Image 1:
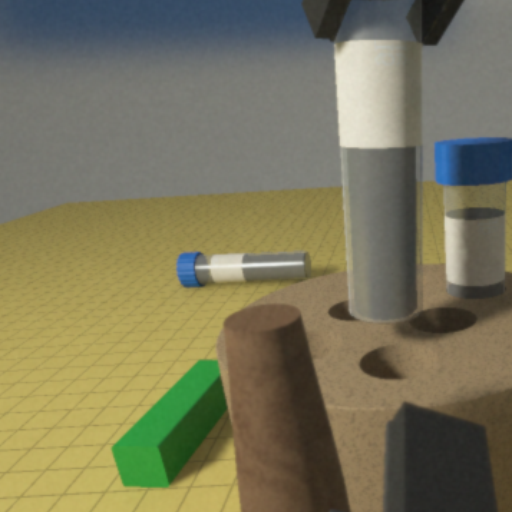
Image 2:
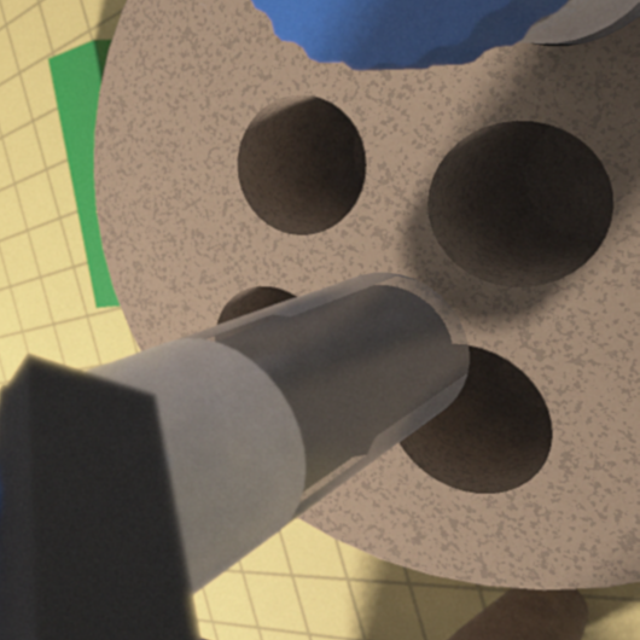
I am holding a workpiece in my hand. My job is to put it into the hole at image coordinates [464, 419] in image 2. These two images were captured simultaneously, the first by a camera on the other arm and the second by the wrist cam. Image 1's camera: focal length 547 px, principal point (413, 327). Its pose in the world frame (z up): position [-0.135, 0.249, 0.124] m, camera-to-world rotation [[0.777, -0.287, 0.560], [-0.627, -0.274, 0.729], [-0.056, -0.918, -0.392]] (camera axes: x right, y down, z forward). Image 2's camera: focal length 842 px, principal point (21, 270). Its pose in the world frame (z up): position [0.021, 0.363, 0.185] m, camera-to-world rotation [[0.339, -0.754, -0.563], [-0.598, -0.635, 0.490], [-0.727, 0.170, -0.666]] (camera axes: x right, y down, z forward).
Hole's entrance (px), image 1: (399, 360)
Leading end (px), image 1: (386, 312)
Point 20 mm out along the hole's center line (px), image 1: (394, 299)
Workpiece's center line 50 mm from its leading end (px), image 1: (381, 150)
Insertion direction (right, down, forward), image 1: [0.06, 0.92, 0.39]
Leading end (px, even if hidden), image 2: (388, 346)
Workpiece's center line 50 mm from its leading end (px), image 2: (212, 438)
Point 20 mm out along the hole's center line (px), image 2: (412, 459)
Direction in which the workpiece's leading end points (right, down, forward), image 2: [0.70, -0.14, 0.70]
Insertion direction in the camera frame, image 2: [0.73, -0.17, 0.67]
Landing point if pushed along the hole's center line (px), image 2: (416, 332)
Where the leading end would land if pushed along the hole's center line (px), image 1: (388, 341)
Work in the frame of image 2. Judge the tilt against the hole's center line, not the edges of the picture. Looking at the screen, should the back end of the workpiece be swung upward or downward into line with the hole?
downward
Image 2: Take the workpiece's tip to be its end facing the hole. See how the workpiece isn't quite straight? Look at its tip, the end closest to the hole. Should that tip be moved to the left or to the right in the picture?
Right
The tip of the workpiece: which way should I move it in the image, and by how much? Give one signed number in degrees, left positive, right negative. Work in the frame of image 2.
-2.1°
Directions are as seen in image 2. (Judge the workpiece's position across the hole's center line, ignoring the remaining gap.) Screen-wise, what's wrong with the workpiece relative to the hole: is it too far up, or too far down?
It's too far up on the screen.
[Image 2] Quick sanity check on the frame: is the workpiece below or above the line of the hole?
Above
